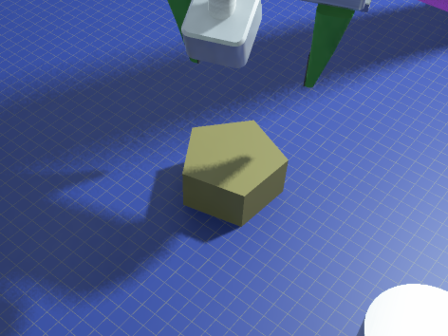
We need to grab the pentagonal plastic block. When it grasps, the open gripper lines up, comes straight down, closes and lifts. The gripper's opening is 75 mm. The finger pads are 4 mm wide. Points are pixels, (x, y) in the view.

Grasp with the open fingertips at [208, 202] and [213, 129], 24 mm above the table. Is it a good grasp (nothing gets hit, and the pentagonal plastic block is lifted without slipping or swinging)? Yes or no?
Yes
